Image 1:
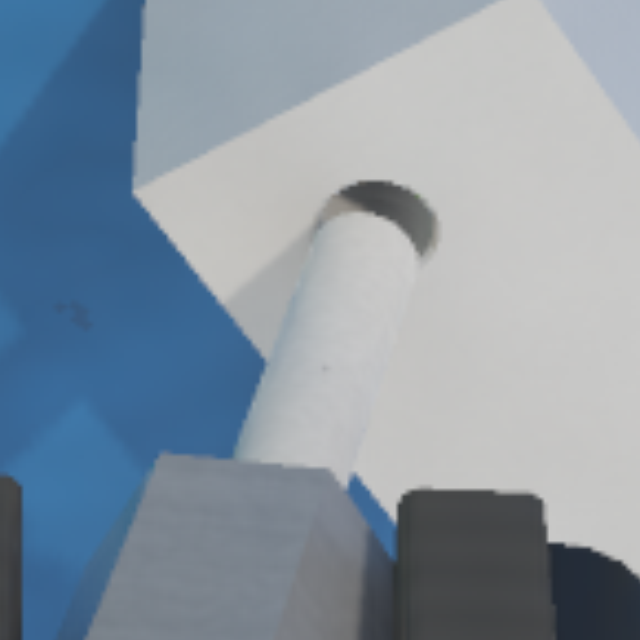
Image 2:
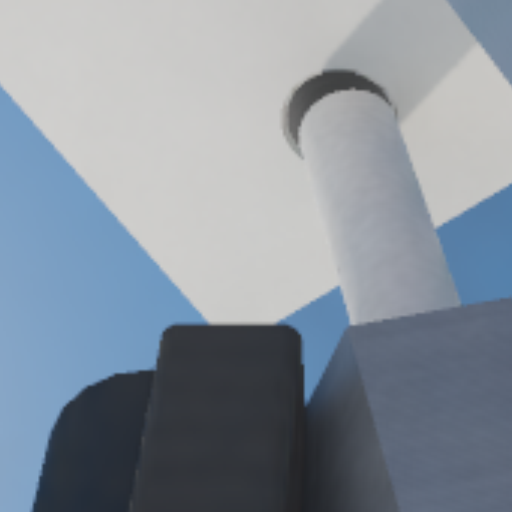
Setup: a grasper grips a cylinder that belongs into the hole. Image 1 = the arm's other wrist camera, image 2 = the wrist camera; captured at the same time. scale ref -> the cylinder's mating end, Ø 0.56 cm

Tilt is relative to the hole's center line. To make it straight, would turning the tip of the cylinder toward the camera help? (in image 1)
Yes
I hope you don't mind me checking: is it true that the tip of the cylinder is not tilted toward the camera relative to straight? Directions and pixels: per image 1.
Yes
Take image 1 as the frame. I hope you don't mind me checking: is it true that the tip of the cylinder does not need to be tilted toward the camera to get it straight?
No
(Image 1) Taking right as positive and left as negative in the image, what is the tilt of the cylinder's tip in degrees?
11°
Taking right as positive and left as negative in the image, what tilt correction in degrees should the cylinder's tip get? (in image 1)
-11°
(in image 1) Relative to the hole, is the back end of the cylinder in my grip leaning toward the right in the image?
No
